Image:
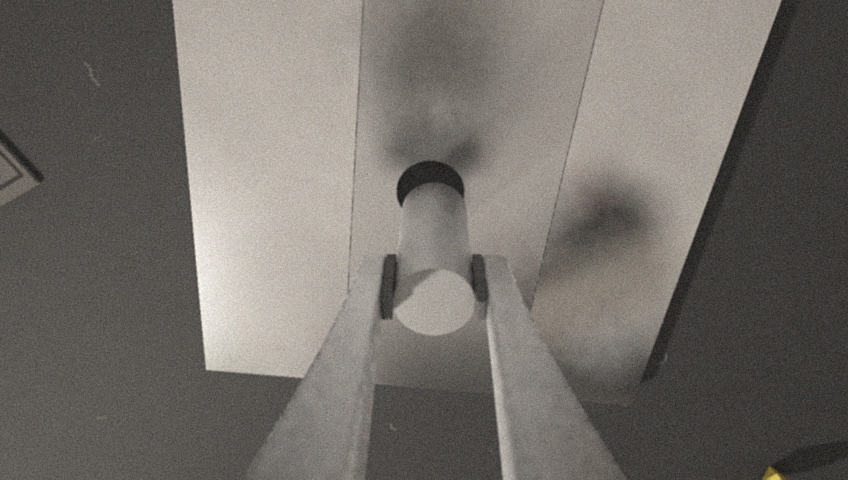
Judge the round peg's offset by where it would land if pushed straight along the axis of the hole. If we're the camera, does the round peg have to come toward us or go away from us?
toward us
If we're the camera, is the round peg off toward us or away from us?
away from us
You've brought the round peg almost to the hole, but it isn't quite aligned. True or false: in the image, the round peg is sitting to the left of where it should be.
False
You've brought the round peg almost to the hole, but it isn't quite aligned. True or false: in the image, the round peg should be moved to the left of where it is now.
True
